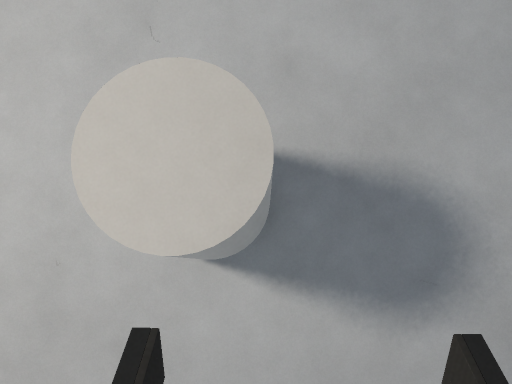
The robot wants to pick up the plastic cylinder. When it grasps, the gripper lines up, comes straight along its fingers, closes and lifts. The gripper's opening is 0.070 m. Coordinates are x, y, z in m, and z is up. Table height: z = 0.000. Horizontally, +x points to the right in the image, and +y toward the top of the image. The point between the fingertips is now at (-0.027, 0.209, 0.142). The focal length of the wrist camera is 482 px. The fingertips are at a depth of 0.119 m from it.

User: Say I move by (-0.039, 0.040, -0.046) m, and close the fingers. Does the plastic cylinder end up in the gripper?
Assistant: Yes
